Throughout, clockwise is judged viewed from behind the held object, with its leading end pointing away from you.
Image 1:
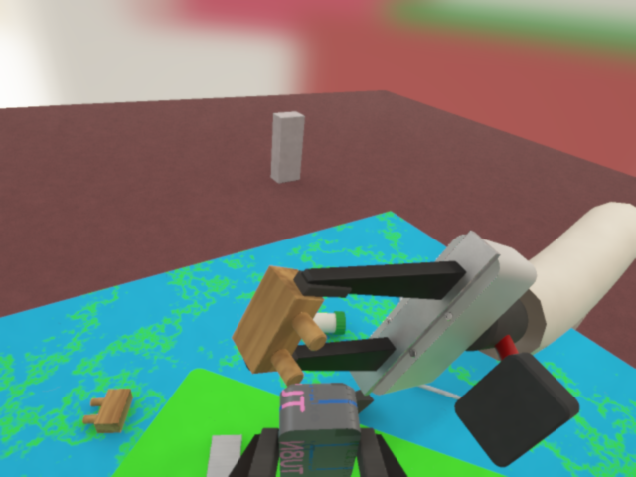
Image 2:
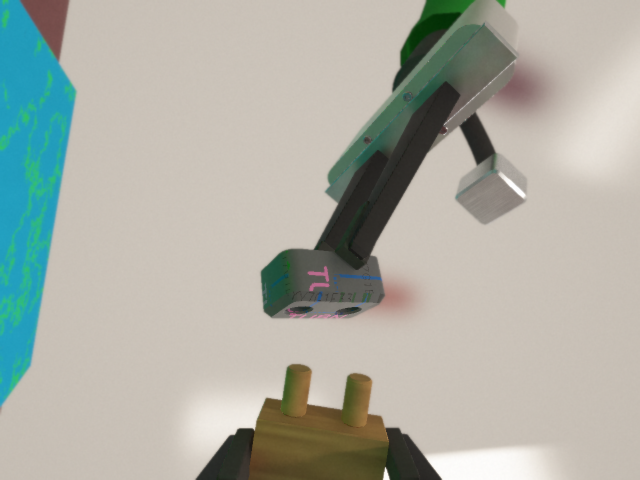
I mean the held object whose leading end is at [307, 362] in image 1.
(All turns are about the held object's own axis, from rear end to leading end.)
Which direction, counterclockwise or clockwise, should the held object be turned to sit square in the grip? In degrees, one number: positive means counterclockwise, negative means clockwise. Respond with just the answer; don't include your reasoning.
-2
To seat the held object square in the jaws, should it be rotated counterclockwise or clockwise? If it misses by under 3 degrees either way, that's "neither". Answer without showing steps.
neither
